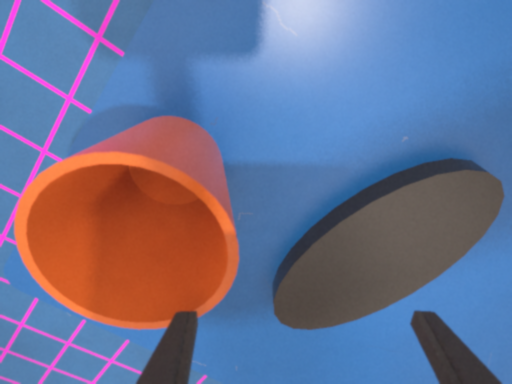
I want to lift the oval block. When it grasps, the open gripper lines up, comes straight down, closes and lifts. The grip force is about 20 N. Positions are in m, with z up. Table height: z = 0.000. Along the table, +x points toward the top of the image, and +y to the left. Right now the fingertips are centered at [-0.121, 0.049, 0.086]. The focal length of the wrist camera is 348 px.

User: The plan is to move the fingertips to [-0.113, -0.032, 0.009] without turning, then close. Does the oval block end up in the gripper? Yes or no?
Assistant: No
